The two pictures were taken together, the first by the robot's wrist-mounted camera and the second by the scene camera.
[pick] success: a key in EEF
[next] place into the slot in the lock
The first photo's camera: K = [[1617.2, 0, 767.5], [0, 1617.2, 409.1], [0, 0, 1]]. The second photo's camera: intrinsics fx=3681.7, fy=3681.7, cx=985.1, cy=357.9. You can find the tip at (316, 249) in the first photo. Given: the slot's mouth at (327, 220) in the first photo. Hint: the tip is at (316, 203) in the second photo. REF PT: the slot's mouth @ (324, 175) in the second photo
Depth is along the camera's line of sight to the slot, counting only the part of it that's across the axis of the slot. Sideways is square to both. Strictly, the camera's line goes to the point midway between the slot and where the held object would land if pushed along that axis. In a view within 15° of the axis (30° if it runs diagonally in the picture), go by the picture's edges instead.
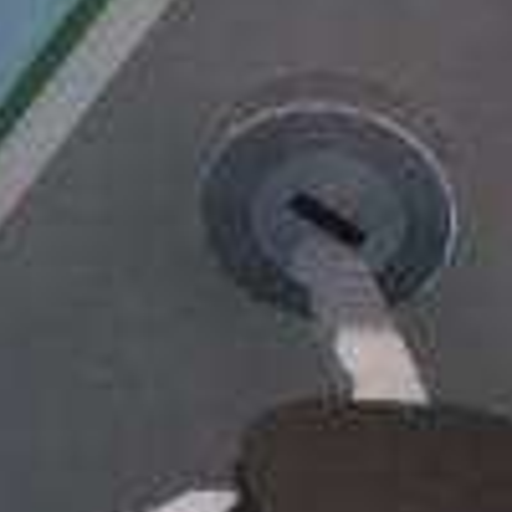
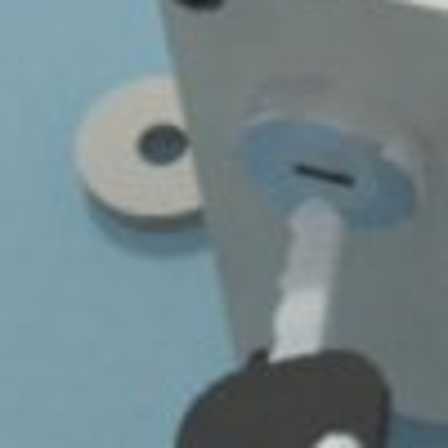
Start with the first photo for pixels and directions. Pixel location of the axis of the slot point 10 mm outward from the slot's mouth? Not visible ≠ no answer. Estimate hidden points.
(320, 282)
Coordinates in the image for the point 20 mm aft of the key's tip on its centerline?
(373, 386)
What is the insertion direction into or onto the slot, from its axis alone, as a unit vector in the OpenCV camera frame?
[-0.15, -0.60, 0.79]
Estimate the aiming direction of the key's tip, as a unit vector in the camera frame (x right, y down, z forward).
[-0.41, -0.59, 0.69]
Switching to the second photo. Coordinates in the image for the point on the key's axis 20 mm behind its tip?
(295, 339)
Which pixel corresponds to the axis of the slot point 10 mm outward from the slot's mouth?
(295, 246)
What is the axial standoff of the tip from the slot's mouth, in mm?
3.2
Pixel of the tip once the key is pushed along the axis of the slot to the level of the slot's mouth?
(325, 181)
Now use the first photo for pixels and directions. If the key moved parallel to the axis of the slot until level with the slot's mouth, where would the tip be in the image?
(318, 230)
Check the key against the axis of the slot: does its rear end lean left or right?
right
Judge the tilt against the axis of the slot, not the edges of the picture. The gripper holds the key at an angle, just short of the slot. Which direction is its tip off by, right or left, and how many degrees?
Left, 16 degrees
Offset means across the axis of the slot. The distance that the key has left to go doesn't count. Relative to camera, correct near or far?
Near
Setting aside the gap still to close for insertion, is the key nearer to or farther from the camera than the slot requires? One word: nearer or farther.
farther
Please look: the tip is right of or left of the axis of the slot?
left
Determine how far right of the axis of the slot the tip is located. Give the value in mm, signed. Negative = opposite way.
-0.7
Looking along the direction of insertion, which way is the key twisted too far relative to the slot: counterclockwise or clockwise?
counterclockwise
